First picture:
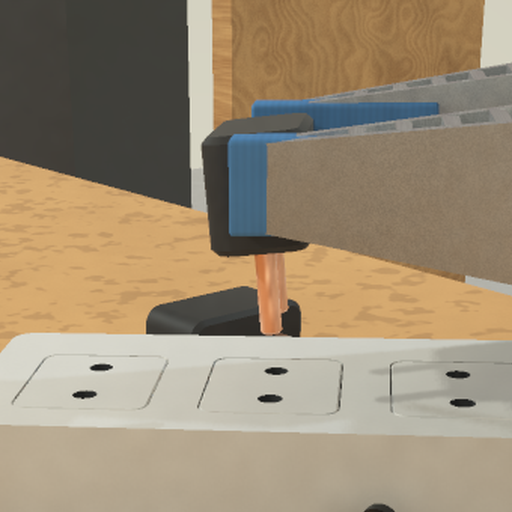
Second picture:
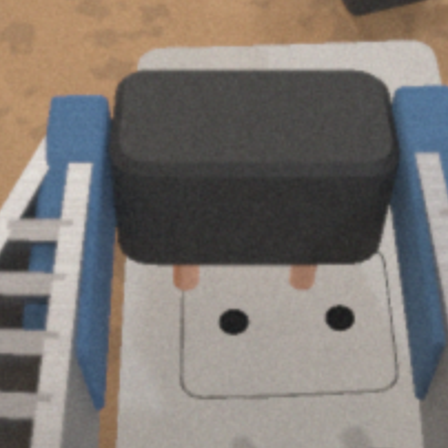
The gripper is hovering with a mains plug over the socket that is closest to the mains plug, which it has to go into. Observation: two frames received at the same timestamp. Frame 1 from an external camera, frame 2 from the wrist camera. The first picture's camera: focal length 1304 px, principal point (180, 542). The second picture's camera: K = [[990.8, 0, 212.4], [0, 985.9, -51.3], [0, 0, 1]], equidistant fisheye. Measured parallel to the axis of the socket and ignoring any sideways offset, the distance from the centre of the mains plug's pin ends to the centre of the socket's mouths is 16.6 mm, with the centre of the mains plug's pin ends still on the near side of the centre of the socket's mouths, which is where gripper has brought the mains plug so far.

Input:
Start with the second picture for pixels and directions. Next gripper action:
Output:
Swing the mains plug's back end 2 degrees to the left and 5 degrees toward the viewer, pivoting on its leading end. Shift the mains plug 0.0075 m to the right and 0.0013 m away from the viewer. Then slide it straight in.
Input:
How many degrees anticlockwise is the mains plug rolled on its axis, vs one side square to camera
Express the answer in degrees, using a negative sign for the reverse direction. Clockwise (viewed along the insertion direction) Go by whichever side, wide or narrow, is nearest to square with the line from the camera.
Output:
5
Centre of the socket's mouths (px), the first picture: (273, 384)
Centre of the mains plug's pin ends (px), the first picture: (275, 321)
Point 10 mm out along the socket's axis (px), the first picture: (273, 341)
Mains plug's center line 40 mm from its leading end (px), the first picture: (259, 126)
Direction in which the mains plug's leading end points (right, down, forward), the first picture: [0.11, 0.92, 0.38]
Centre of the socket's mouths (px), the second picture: (286, 320)
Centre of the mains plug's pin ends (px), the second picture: (243, 281)
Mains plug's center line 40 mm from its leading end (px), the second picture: (255, 116)
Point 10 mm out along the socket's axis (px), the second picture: (288, 294)
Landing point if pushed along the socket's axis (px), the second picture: (244, 325)
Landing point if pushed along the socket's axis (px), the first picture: (274, 395)
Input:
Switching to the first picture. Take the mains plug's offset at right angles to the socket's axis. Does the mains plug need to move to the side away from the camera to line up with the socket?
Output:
Yes
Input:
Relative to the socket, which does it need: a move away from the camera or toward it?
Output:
away
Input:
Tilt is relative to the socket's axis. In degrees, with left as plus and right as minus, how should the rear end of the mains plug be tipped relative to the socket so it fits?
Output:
-5°
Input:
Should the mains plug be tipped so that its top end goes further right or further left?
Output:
right
